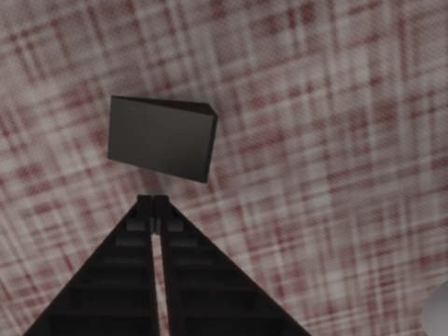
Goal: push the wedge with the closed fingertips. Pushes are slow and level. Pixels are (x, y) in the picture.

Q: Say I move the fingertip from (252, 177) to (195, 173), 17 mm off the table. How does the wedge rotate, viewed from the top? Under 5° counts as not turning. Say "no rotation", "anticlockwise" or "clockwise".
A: clockwise
